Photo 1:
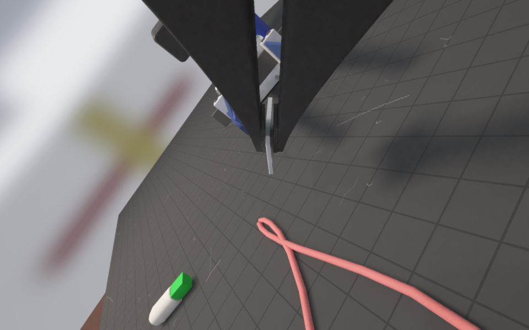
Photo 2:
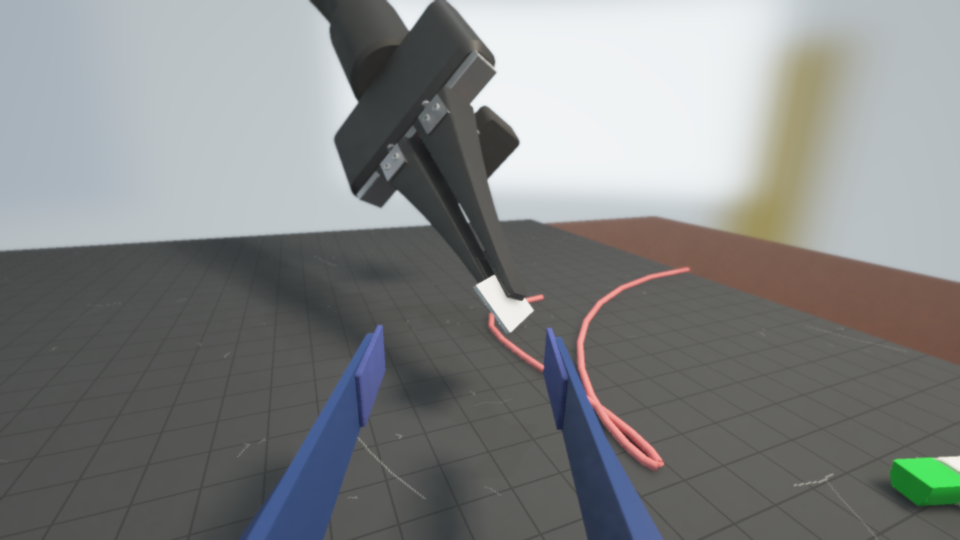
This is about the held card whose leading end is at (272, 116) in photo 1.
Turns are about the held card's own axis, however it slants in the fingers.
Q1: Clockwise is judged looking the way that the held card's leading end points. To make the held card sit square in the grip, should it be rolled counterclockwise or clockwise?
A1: Clockwise

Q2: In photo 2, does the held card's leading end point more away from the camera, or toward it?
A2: Toward
